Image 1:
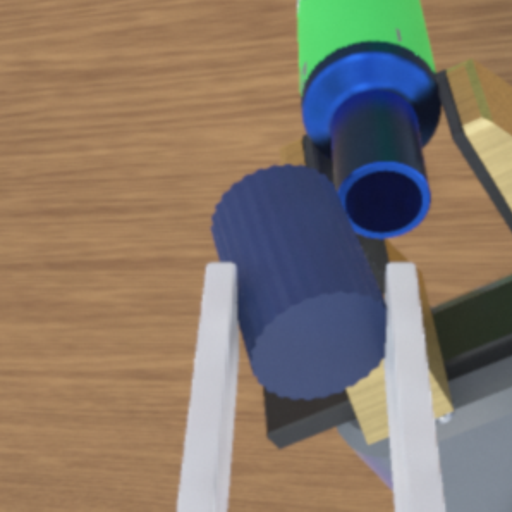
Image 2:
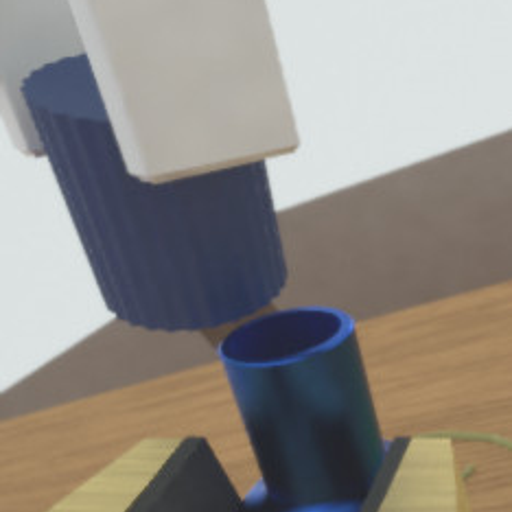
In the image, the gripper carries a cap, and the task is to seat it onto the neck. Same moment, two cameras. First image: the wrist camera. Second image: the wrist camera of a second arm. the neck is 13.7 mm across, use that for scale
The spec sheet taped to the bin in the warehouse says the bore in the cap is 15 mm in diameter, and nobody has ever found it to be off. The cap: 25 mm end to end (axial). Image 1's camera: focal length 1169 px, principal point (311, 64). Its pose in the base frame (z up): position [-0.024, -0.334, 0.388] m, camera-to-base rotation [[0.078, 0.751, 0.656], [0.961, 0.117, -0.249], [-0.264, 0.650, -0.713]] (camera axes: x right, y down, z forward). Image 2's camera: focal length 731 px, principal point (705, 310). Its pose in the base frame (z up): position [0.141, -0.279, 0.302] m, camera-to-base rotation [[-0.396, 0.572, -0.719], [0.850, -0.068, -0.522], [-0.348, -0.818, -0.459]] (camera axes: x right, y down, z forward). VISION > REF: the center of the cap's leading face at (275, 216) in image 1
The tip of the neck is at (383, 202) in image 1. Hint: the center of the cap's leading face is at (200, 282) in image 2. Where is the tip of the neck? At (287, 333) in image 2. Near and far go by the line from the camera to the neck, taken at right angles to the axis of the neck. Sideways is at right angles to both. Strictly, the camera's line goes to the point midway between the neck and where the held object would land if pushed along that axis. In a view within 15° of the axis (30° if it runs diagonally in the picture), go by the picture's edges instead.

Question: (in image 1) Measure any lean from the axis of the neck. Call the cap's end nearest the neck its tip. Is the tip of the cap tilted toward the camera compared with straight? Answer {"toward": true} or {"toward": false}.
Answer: {"toward": true}

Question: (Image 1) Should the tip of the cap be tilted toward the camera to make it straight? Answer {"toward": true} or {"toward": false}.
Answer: {"toward": false}

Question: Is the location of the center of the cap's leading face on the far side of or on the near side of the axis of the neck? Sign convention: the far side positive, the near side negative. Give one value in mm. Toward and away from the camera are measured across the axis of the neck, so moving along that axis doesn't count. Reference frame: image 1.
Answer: -1.0

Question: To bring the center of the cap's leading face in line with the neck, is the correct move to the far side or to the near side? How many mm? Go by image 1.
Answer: 1.0 mm to the far side

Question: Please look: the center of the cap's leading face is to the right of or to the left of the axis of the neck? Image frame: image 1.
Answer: Left

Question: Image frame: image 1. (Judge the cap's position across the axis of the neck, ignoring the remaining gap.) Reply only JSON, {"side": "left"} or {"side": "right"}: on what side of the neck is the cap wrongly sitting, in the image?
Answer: {"side": "left"}

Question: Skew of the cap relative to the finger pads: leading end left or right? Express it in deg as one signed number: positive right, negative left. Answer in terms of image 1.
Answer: -15

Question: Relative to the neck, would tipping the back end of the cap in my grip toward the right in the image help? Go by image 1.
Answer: No
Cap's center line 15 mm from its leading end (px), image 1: (303, 290)
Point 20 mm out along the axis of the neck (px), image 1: (396, 297)
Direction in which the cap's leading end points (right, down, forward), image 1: [-0.26, -0.55, 0.80]
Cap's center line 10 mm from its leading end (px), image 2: (179, 210)
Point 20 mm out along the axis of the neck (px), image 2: (235, 159)
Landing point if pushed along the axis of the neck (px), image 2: (207, 303)
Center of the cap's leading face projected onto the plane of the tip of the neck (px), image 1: (275, 203)
